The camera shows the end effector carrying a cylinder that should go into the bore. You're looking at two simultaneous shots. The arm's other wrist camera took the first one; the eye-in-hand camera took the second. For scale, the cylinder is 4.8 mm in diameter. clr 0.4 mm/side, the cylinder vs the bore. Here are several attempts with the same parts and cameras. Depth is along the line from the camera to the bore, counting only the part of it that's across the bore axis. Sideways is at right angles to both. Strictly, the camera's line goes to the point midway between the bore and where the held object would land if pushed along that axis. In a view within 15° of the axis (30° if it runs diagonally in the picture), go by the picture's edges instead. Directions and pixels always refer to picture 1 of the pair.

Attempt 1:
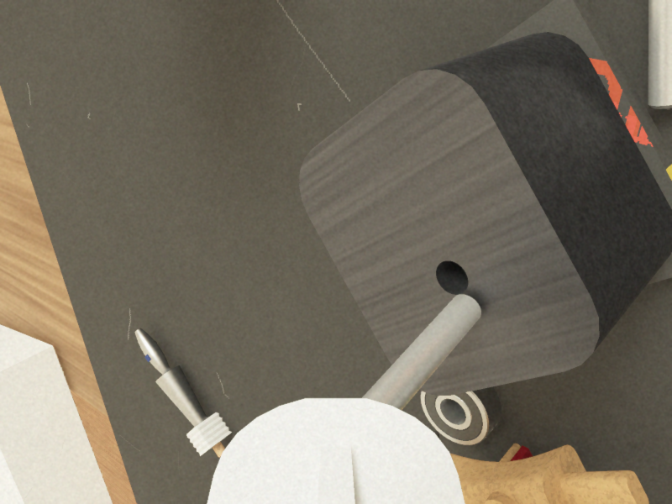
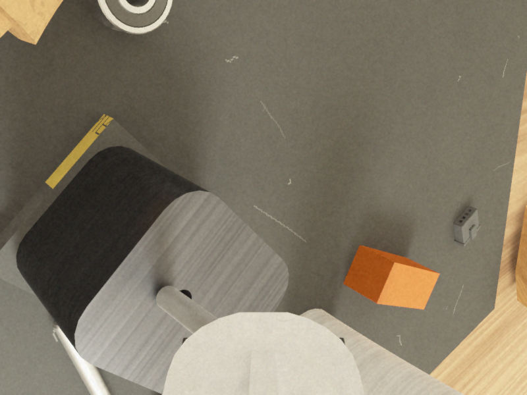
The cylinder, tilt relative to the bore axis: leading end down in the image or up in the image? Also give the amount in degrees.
up, 6°
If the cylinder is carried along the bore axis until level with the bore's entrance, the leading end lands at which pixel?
(470, 304)

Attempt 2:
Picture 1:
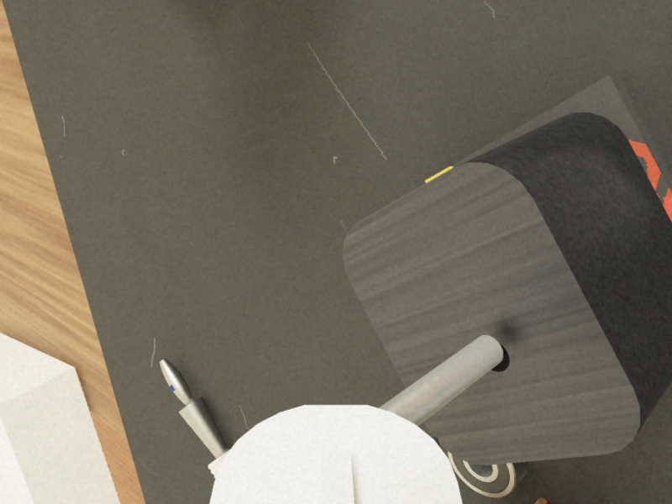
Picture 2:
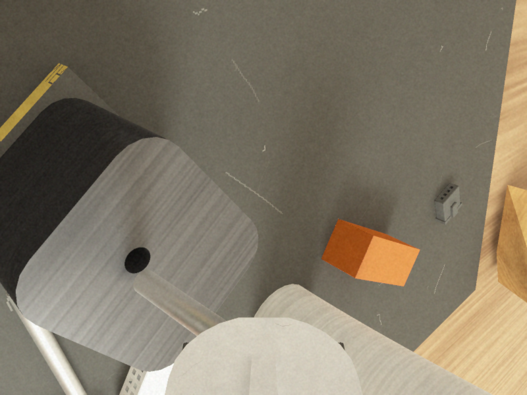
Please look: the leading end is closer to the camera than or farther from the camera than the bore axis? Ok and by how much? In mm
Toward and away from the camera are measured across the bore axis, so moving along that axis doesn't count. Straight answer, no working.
closer, 3 mm
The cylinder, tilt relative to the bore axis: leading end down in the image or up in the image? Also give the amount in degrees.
down, 3°
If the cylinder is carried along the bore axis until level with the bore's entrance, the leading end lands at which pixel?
(499, 341)

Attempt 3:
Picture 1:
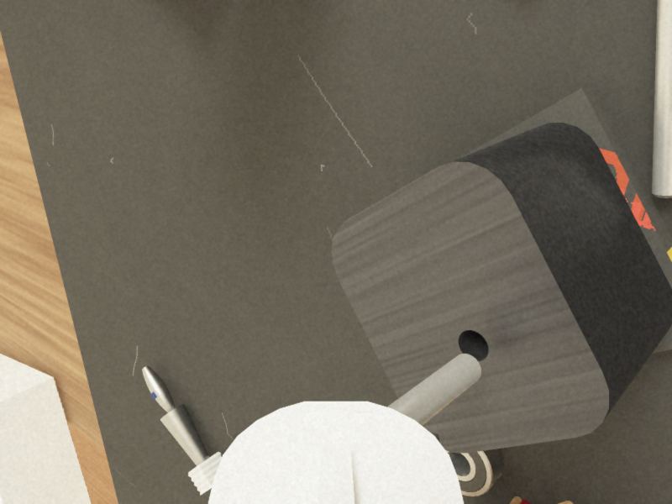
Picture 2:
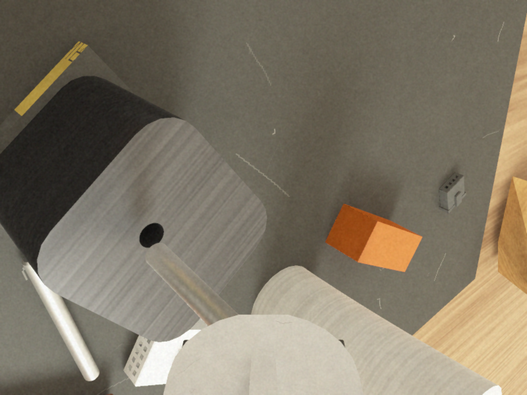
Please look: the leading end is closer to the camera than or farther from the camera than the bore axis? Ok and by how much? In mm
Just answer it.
closer, 1 mm
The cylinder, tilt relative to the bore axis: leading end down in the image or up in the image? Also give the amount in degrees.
down, 2°
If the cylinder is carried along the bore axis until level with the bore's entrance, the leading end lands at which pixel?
(486, 351)

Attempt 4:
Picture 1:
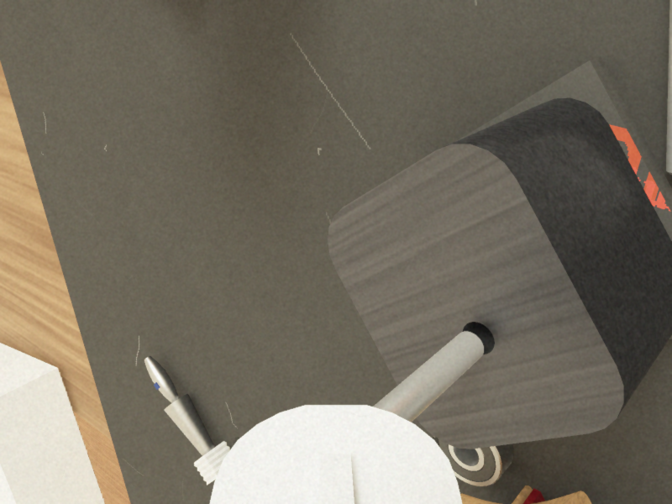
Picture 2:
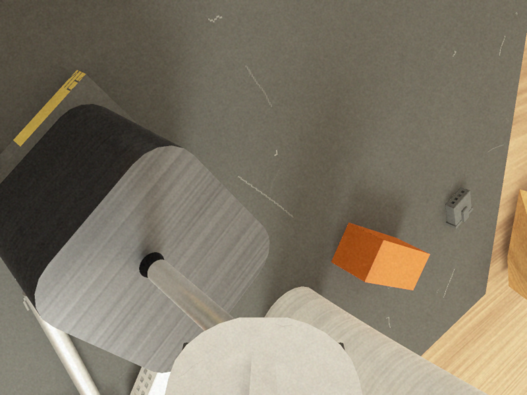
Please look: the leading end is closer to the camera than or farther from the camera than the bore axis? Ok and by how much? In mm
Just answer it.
0 mm
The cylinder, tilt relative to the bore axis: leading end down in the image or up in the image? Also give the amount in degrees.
0°
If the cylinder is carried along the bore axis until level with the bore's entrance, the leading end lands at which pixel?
(478, 338)

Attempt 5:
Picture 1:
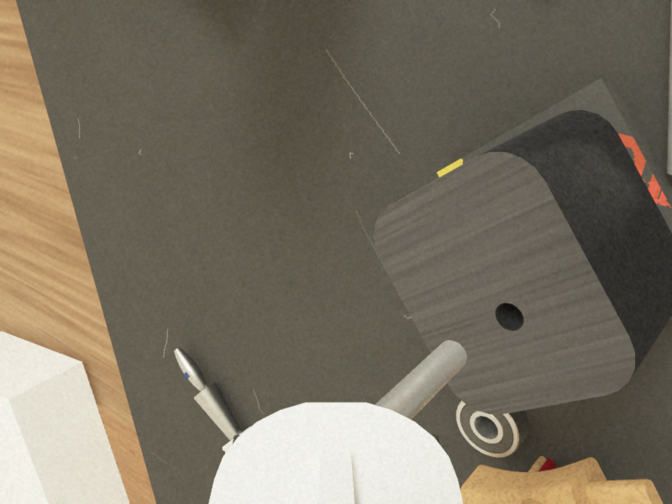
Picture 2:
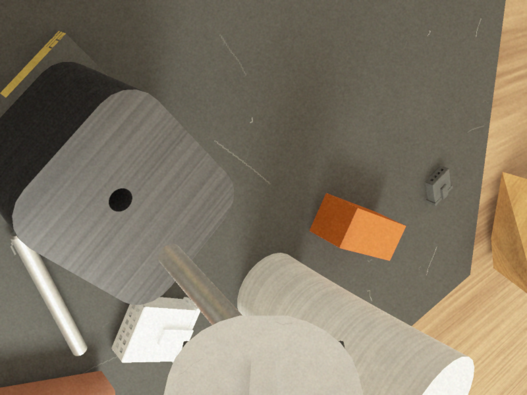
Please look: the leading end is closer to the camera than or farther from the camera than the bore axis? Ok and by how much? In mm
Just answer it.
closer, 3 mm
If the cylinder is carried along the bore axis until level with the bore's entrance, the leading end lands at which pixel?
(512, 300)
